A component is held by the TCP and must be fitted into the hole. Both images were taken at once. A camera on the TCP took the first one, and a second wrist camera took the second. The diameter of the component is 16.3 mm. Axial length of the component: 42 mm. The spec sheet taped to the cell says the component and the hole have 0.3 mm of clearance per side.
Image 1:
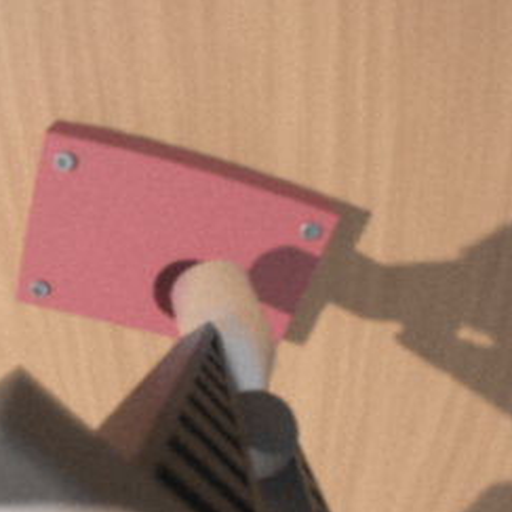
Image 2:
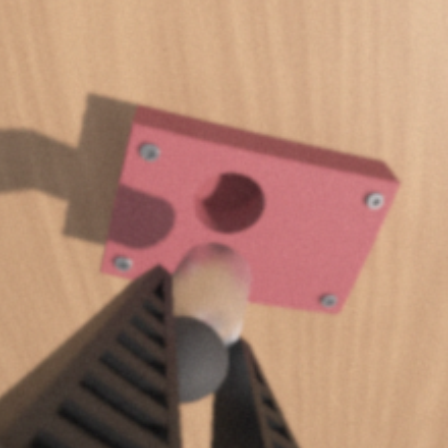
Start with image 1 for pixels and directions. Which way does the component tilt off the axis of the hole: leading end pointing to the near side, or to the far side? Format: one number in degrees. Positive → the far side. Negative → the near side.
-15
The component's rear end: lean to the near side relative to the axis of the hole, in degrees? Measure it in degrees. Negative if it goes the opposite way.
-15
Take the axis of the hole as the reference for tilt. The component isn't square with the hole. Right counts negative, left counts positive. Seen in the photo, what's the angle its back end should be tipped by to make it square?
9°
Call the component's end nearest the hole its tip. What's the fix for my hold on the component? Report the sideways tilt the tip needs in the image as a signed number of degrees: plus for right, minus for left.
9°
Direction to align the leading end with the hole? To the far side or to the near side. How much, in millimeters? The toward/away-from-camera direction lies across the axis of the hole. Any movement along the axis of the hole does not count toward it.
8.7 mm to the far side
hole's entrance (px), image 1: (188, 291)
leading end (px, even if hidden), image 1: (211, 290)
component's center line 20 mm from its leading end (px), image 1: (234, 366)
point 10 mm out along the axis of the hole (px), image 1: (188, 313)
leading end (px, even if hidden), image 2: (214, 276)
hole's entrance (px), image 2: (229, 204)
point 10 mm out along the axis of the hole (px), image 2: (232, 226)
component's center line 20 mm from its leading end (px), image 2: (197, 318)
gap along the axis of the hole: 15.8 mm
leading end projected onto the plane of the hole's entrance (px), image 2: (212, 236)
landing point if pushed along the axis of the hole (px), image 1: (208, 256)
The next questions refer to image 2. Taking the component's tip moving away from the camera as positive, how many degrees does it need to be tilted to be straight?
-15°
